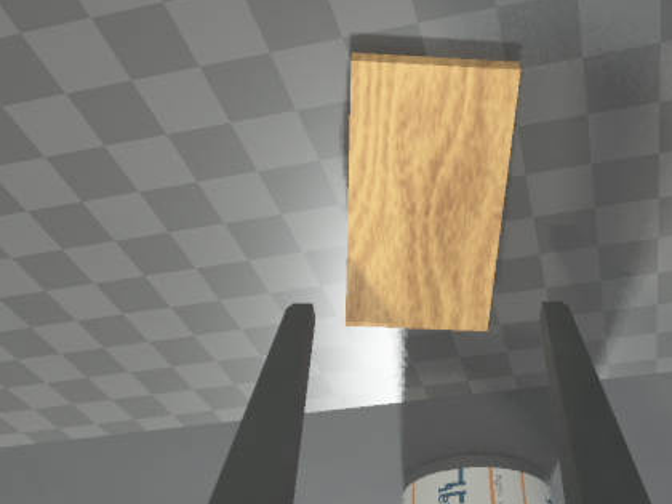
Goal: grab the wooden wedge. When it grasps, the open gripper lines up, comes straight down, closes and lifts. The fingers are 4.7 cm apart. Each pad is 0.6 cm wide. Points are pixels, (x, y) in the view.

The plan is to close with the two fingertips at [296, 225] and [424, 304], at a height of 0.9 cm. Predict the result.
It slips out as the fingers close.
